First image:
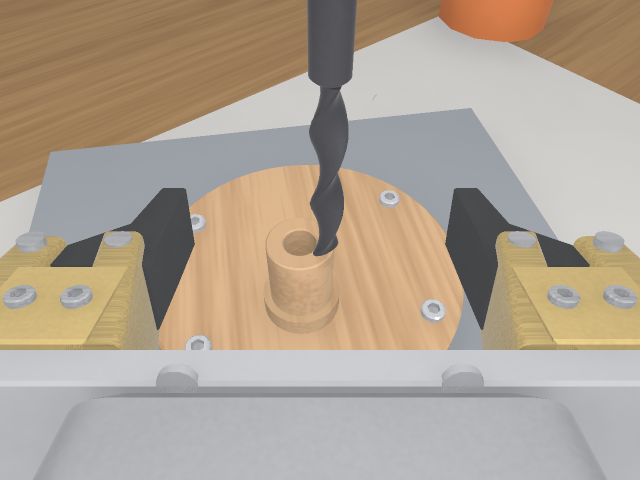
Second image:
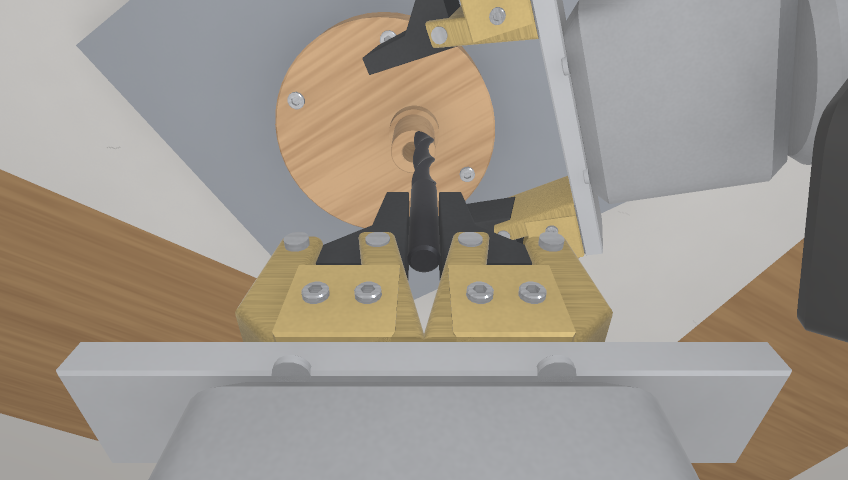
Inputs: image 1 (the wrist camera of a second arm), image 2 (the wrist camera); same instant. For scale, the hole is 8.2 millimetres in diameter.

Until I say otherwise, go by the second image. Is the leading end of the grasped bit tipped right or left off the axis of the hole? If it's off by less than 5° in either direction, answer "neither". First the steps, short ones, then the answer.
Leading end at (423, 137)
50 mm back along its center line: (423, 201)
If it were straight, that would be at (423, 201)
The difference has a component of 0.0 px right
At about 3.78 px/mm, that's 0.0 / 3.78 = 0.0 mm
Its tail end leans asin(0.0 / 50) = 0° that way
So: neither

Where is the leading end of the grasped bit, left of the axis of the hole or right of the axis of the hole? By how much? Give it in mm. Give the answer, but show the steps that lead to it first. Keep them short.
Leading end at (423, 137), hole at (413, 152)
Gap along the axis ≈ 5.7 mm
Pushed straight in, it lands at (423, 132)
Its miss has a component of 10.2 px right
Scale that way ≈ 2.68 px/mm
Offset = 10.2 / 2.68 = 3.8 mm
So: Right, 3.8 mm

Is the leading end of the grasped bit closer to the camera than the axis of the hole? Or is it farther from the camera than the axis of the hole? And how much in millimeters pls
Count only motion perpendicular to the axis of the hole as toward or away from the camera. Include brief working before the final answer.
The second image: leading end at (423, 137), hole at (413, 152)
The first image: leading end at (325, 247), hole at (299, 241)
Let g be the gap along the axis, d the offset away from the second image's camera, and s the offset to the right in the second image
s ≈ 3.8 mm
In the second image it looks -5.7 mm out along the axis: 0.36 g + 0.93 d - 0.03 s = -5.7
In the first image it looks -1.5 mm out along the axis: 0.65 g + 0.32 d - 0.69 s = -1.5
Solving: g = 5.8 mm, d = -8.2 mm
So: Closer, 8.2 mm

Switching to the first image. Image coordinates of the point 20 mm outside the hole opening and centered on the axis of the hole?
(297, 180)

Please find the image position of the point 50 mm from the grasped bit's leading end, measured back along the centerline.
(331, 33)

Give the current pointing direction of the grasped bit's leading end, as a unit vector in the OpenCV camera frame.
[-0.01, 0.65, 0.76]

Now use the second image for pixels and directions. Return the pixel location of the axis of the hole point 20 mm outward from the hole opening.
(411, 174)

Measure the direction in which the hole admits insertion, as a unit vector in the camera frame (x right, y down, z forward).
[0.00, -0.53, 0.85]

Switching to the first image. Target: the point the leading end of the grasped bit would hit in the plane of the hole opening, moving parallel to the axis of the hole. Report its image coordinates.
(325, 263)

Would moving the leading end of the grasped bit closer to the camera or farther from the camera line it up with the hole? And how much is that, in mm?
Farther, 6.7 mm
